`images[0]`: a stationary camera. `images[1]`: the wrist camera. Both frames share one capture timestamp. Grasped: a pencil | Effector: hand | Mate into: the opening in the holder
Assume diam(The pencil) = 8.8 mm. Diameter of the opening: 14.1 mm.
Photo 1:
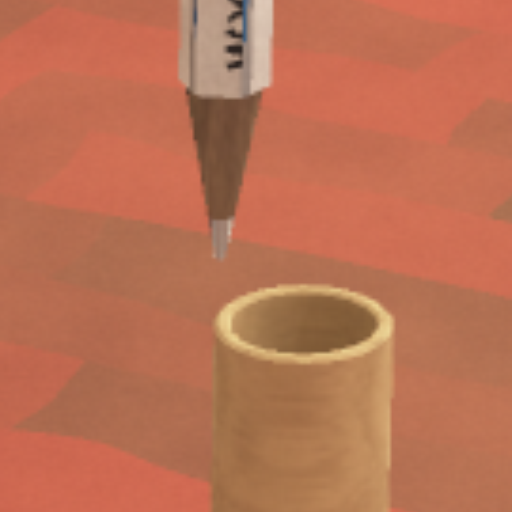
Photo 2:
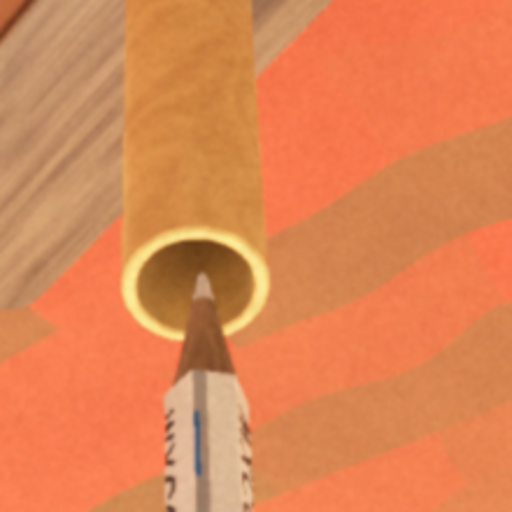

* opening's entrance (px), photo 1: [303, 321]
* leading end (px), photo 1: [220, 258]
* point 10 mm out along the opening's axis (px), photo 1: [305, 227]
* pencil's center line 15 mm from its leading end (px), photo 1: [223, 115]
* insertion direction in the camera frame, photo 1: [-0.09, 0.94, 0.34]
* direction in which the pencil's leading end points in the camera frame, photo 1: [-0.09, 0.94, 0.33]
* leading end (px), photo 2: [202, 276]
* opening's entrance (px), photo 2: [195, 288]
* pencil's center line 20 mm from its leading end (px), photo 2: [206, 409]
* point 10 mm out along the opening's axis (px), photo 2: [197, 347]
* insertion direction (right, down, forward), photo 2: [0.00, -0.81, 0.58]
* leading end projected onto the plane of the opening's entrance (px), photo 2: [200, 225]
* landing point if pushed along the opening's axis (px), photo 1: [218, 340]
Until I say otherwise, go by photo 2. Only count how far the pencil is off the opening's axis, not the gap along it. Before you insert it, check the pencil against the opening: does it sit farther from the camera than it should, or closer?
Closer
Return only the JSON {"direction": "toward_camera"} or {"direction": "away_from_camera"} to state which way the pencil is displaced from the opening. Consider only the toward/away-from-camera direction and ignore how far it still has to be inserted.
{"direction": "toward_camera"}
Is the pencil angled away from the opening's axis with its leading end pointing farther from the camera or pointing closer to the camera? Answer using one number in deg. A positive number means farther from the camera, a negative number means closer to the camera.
-1
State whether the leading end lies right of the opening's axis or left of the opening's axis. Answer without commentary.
right
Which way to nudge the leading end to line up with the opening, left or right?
left
